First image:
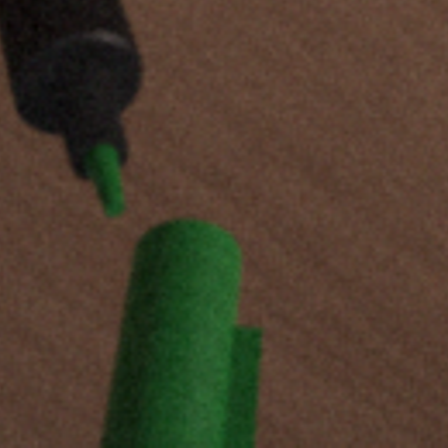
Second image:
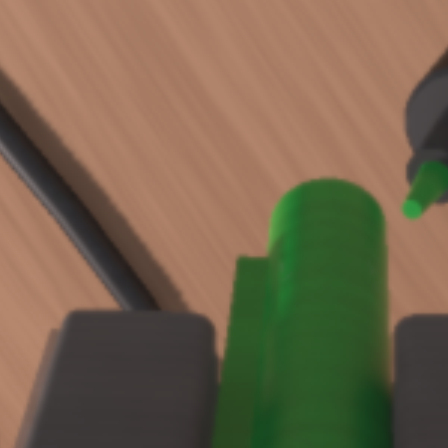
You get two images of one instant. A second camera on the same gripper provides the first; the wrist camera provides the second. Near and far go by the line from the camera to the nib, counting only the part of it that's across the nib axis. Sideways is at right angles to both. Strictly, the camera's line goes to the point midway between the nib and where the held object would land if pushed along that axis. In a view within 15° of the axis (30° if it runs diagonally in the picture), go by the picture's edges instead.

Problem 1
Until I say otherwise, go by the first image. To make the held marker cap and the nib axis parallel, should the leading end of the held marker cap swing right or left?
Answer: left
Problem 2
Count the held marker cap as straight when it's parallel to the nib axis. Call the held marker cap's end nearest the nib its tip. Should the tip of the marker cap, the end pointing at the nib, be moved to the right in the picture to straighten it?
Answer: No
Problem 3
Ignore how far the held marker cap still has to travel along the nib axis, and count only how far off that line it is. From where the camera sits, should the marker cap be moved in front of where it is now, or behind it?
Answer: in front
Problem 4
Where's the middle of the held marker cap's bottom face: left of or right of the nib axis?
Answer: right
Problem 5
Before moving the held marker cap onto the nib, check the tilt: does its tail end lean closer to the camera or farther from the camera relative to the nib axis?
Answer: closer
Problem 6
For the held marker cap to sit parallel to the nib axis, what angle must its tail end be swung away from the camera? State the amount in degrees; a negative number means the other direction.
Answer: 4
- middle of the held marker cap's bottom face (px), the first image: x=187, y=256
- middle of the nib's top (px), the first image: x=115, y=209
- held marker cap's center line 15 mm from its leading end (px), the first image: x=167, y=409
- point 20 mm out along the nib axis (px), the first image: x=167, y=395
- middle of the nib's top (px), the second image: x=411, y=209
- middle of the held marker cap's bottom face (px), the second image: x=328, y=226
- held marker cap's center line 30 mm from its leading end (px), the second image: x=321, y=443
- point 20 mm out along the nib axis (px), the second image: x=326, y=326
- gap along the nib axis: 6.6 mm
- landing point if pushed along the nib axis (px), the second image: x=356, y=192
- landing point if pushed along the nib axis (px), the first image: x=169, y=201
